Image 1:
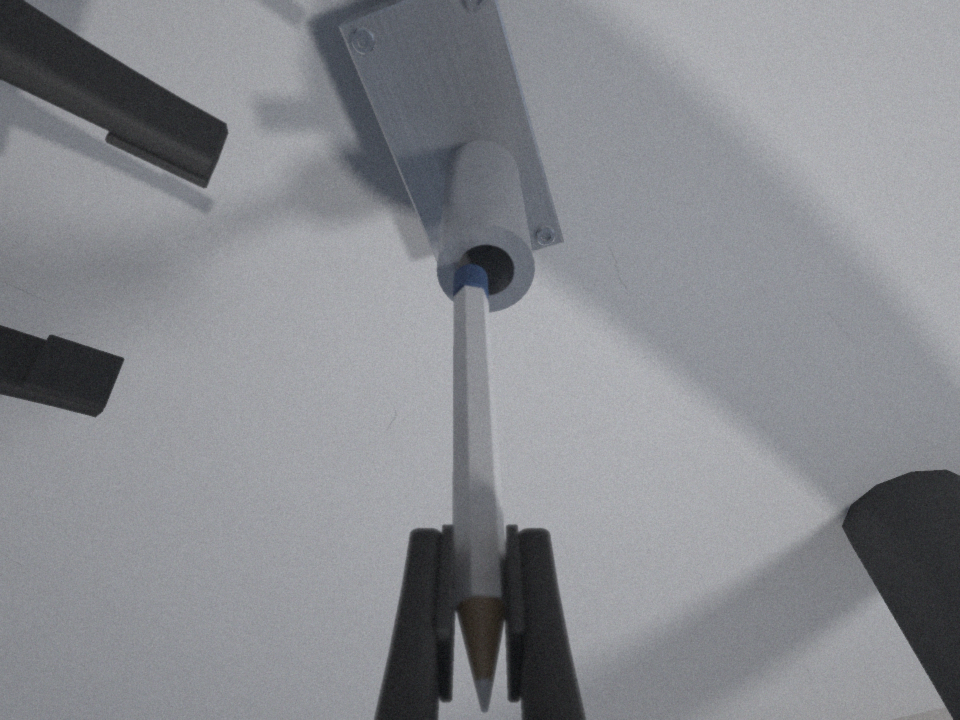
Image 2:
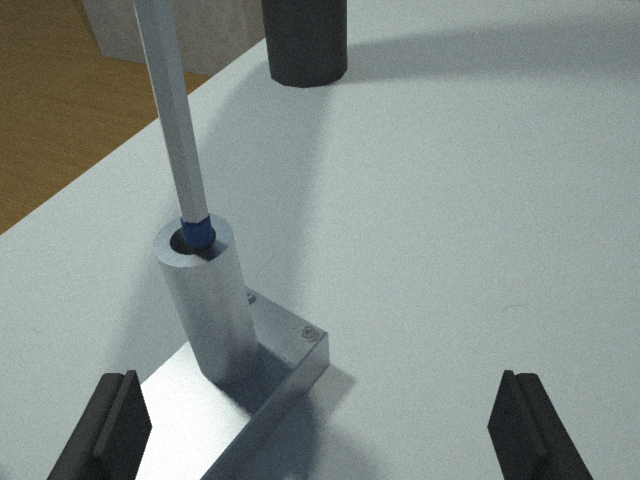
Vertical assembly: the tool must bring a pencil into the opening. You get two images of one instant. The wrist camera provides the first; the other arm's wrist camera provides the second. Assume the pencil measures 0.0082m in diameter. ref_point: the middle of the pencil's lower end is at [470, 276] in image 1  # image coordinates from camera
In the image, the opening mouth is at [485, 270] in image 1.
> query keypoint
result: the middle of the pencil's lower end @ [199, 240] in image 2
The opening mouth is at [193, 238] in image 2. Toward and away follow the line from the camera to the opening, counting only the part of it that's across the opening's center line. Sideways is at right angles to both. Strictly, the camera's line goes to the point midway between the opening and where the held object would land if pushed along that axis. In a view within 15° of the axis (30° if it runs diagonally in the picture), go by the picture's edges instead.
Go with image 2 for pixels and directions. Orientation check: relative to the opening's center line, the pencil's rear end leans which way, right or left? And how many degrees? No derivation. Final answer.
4 degrees right

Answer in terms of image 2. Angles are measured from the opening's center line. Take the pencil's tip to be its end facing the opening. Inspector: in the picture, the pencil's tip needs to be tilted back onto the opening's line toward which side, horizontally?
Right
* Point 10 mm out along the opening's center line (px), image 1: [486, 291]
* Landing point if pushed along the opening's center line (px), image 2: [200, 244]
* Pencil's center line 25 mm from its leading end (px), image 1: [472, 341]

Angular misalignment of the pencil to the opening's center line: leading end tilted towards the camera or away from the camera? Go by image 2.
Towards

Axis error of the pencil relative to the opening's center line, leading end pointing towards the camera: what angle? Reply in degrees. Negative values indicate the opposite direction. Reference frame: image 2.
2
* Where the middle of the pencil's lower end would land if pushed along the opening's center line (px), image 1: [470, 273]
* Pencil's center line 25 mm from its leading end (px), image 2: [185, 168]
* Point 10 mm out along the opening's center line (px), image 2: [185, 213]

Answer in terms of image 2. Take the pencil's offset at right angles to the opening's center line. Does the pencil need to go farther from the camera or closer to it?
Farther from the camera, by 3.4 mm.
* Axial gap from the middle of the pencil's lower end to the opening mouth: 1.4 mm

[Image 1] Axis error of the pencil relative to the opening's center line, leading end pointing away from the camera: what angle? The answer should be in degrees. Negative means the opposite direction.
-4

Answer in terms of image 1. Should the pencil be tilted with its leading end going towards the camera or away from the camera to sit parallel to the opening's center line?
Away
